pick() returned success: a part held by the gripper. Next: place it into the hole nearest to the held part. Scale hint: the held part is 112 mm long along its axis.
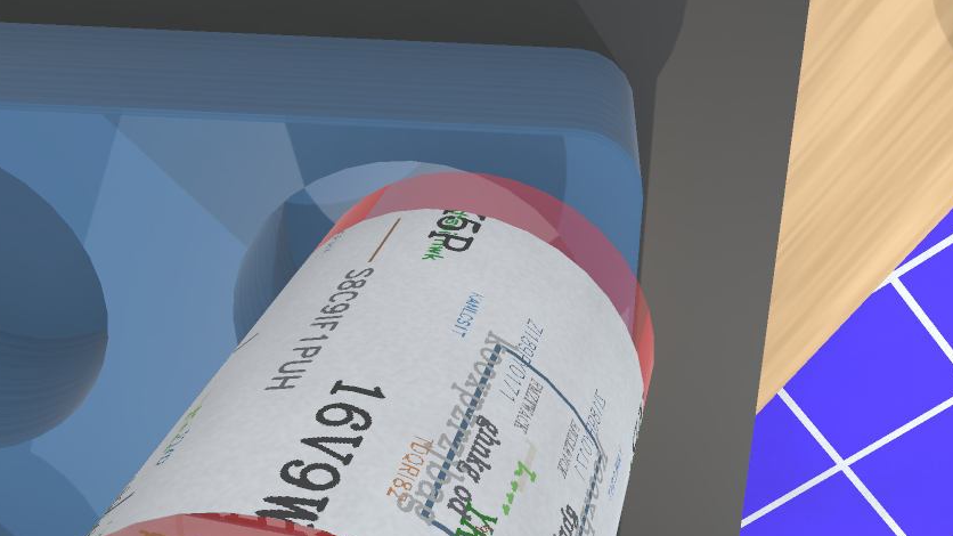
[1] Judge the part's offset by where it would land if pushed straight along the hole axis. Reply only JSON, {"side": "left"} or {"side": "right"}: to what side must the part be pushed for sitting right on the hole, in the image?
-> {"side": "left"}
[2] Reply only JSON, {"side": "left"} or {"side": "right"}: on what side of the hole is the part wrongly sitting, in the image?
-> {"side": "right"}
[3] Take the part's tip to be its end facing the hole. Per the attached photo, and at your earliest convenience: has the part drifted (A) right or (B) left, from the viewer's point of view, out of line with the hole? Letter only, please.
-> A
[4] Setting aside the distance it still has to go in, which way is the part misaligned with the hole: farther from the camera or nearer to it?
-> Nearer
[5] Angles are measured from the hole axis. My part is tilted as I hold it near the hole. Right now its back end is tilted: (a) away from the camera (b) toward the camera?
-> a
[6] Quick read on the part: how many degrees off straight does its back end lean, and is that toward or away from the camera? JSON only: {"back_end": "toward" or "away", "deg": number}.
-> {"back_end": "away", "deg": 2}
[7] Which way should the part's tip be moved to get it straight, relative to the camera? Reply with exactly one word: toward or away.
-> away
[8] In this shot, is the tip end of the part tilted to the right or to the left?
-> It's tilted to the right.
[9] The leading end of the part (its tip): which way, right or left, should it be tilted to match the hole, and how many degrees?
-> Left, 9°
